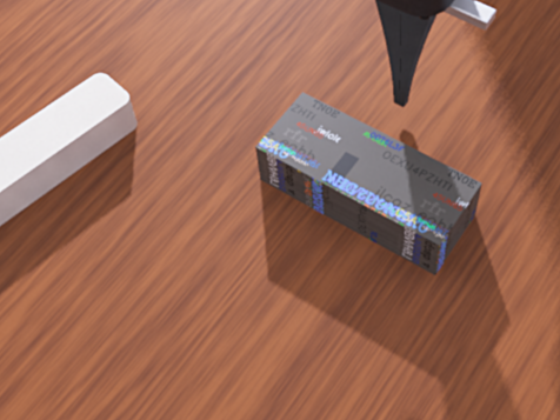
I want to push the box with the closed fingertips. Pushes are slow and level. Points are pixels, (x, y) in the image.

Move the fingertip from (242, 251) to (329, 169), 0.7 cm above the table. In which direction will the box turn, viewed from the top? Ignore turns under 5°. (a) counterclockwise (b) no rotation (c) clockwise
c
